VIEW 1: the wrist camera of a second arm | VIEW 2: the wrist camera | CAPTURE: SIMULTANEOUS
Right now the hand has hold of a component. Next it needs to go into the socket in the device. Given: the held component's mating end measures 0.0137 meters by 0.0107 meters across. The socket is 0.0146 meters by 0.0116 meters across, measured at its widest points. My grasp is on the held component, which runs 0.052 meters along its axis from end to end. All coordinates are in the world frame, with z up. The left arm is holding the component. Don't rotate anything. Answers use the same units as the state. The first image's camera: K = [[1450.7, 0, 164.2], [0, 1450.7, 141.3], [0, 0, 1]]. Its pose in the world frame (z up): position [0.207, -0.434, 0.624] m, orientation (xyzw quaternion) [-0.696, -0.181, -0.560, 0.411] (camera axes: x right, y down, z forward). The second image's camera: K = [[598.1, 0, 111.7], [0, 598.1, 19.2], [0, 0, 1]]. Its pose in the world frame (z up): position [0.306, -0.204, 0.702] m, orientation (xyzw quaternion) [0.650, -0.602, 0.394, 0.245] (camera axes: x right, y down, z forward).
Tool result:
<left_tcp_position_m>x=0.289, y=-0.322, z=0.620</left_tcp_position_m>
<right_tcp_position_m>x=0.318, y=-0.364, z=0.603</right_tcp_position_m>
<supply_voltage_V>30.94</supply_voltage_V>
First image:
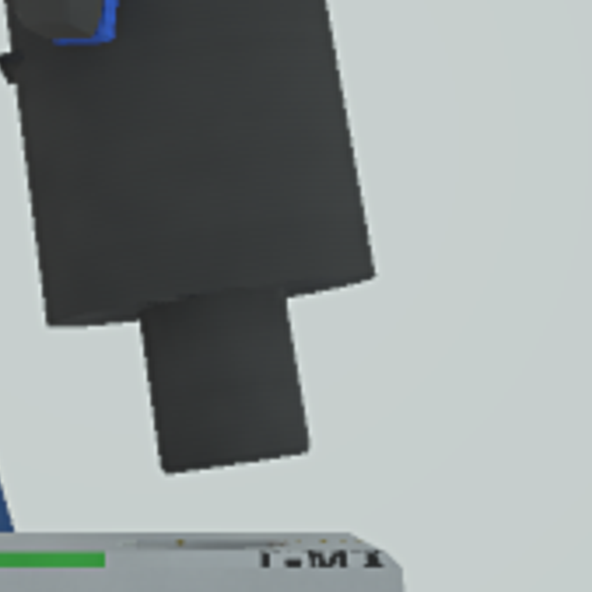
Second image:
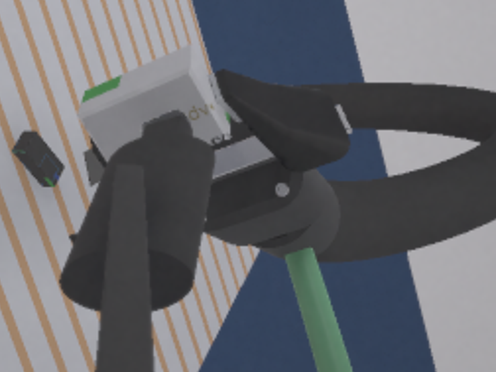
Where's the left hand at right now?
x=0.289, y=-0.322, z=0.620
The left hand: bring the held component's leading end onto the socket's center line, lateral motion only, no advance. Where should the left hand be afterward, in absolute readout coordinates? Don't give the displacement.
x=0.286, y=-0.323, z=0.617
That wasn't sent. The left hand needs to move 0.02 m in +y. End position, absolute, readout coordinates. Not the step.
x=0.289, y=-0.302, z=0.620
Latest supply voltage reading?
30.94 V
